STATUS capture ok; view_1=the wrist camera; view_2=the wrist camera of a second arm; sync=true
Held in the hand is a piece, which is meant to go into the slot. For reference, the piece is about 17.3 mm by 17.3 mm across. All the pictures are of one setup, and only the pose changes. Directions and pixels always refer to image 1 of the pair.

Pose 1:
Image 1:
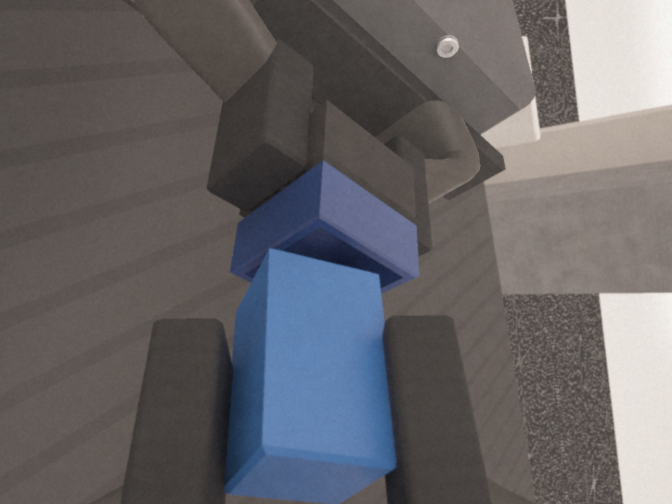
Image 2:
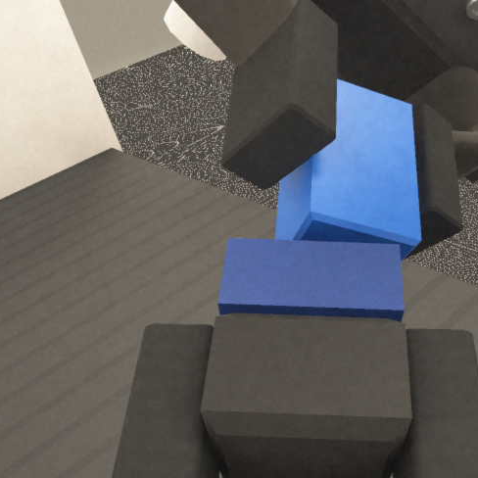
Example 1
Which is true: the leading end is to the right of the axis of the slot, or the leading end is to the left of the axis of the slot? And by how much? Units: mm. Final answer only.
left, 3 mm

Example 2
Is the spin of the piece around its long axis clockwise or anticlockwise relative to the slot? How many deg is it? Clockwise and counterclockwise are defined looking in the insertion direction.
anticlockwise, 20°

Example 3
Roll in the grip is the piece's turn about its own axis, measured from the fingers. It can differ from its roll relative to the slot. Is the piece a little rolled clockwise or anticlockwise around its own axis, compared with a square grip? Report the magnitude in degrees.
clockwise, 22°

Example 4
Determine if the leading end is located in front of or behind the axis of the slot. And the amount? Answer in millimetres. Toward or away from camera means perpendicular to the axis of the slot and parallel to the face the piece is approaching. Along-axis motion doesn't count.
in front, 3 mm

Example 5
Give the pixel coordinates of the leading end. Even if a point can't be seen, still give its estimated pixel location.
(304, 290)

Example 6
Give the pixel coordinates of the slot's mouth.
(323, 275)

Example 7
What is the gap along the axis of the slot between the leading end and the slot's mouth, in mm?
5 mm

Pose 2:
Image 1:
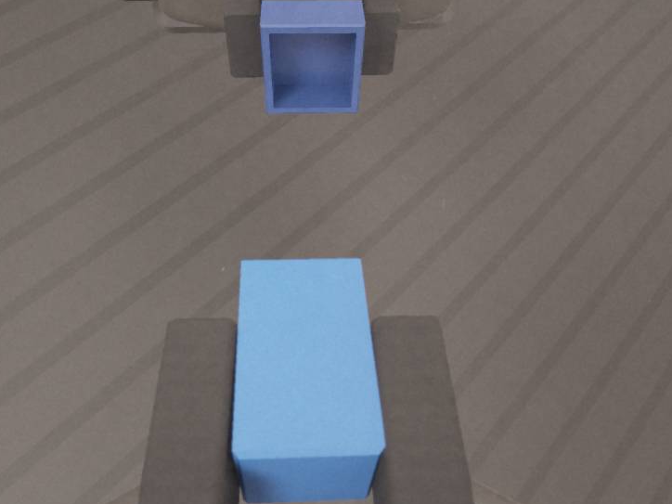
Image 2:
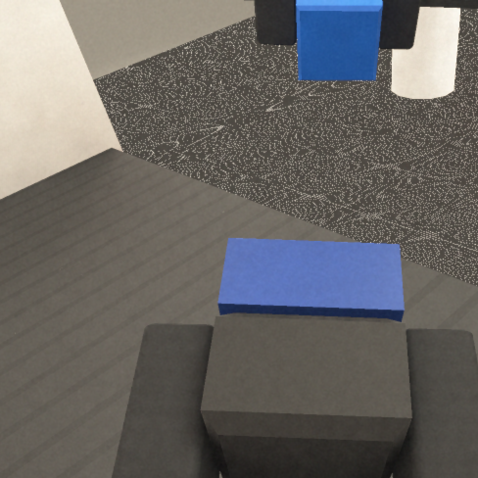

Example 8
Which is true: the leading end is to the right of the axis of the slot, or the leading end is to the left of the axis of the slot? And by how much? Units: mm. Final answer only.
left, 3 mm

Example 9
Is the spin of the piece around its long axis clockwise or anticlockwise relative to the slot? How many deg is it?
clockwise, 1°

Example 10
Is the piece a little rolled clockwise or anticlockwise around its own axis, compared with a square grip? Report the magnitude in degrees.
clockwise, 1°

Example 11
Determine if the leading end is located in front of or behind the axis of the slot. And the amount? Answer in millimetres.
in front, 1 mm

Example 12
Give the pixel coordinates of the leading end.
(300, 292)

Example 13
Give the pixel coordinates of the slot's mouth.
(312, 72)

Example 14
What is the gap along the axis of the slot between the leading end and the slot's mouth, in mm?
63 mm

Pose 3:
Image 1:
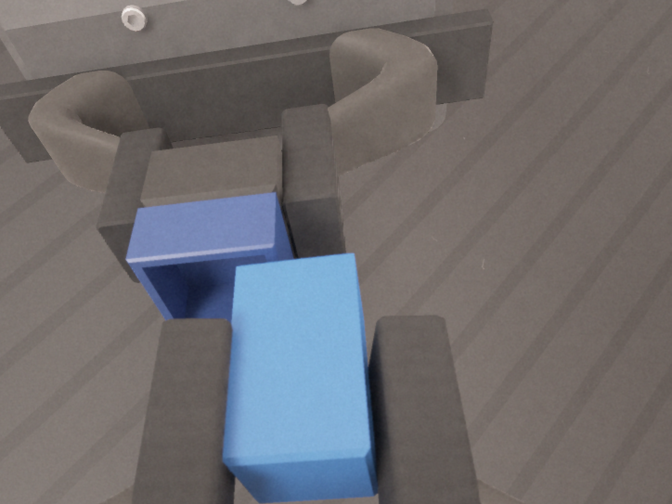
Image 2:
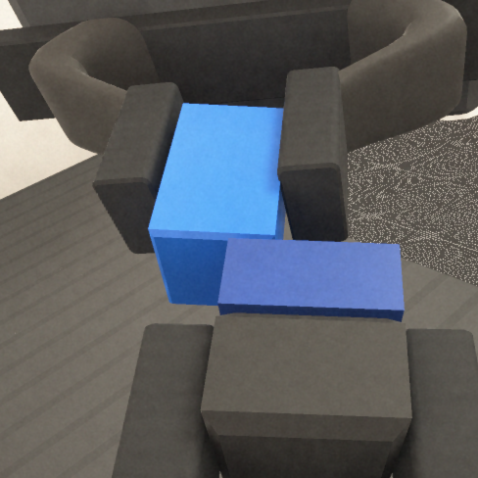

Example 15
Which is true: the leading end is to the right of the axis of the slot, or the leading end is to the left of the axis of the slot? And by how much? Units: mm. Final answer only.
right, 13 mm

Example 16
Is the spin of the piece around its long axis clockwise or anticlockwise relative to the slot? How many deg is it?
anticlockwise, 1°

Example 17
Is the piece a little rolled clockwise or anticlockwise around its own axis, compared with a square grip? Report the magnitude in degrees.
anticlockwise, 9°

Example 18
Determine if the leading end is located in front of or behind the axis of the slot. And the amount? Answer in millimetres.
in front, 5 mm

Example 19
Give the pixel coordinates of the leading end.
(304, 290)

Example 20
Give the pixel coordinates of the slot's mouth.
(219, 297)

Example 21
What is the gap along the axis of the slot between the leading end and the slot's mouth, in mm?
1 mm

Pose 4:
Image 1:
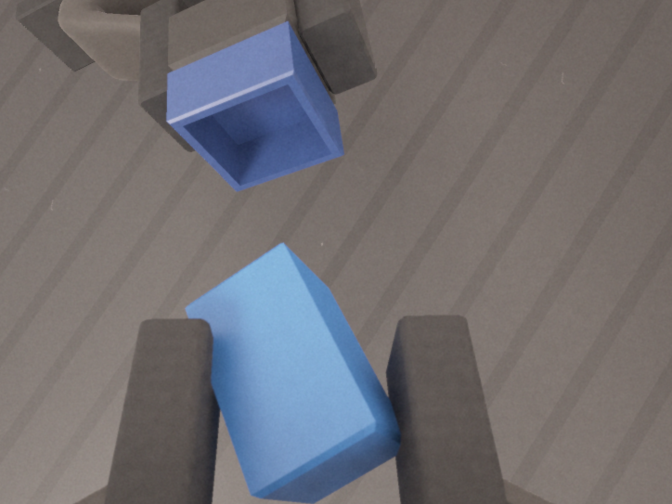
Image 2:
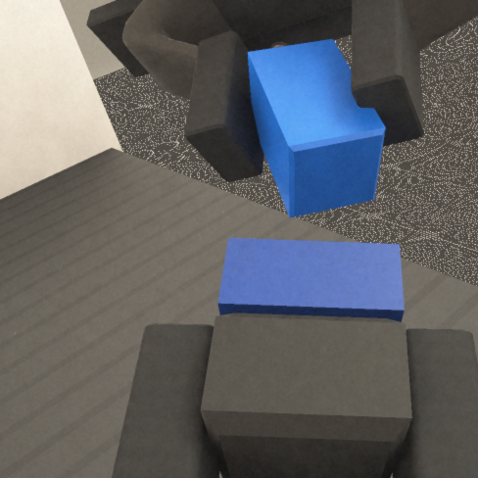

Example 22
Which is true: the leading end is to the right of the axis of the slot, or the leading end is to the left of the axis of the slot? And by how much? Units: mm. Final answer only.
left, 2 mm

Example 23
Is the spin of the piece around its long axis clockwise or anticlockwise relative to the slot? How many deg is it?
0°

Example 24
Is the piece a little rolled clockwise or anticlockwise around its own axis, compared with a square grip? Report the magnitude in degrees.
anticlockwise, 26°

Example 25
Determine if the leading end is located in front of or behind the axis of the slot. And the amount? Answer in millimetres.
behind, 4 mm

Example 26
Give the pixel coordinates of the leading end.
(260, 293)

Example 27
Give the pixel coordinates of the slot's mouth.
(261, 140)

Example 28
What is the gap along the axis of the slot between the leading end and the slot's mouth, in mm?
27 mm

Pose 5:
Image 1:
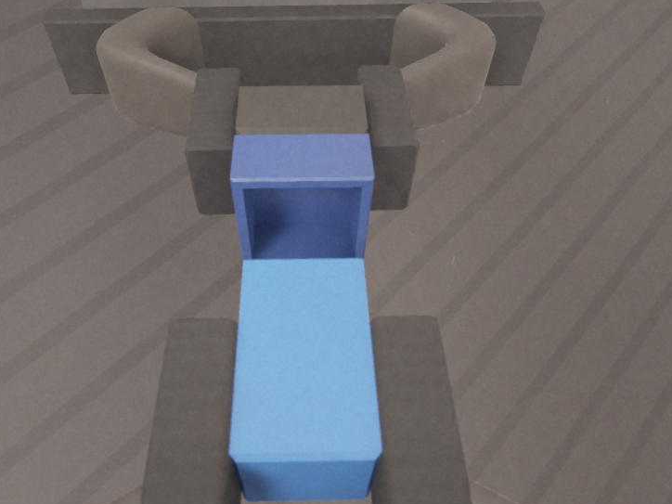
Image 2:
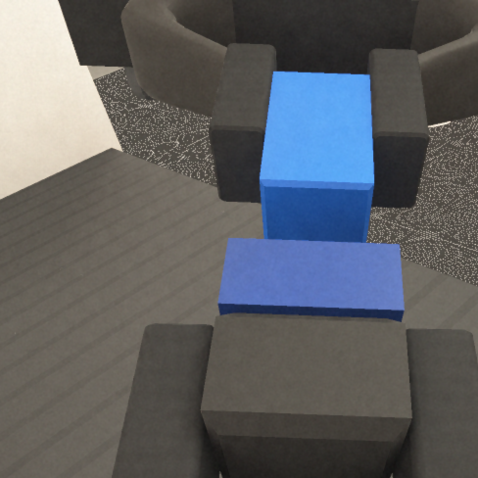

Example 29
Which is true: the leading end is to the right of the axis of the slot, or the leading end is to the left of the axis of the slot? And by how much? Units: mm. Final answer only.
0 mm

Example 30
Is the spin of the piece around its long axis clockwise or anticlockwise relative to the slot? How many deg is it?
0°

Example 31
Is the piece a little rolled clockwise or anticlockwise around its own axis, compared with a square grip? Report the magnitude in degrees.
0°

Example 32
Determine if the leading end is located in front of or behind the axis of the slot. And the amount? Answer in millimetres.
0 mm

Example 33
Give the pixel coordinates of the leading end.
(303, 290)

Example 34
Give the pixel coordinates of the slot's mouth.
(302, 228)

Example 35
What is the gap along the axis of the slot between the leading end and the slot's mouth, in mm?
13 mm

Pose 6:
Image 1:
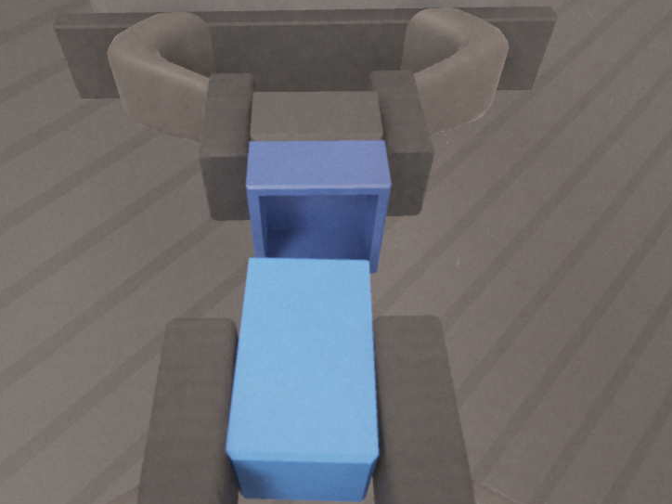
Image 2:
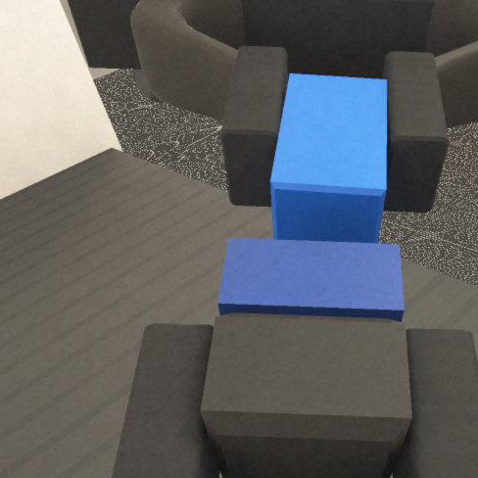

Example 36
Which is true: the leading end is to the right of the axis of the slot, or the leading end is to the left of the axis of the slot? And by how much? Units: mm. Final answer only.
left, 2 mm

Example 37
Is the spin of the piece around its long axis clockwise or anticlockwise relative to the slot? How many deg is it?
0°

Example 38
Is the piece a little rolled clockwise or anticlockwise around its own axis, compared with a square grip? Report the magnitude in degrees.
0°

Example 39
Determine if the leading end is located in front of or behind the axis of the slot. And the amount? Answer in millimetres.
0 mm

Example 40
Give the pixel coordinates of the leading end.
(309, 290)

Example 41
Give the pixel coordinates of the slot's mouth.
(317, 235)

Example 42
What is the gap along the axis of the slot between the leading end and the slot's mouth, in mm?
12 mm
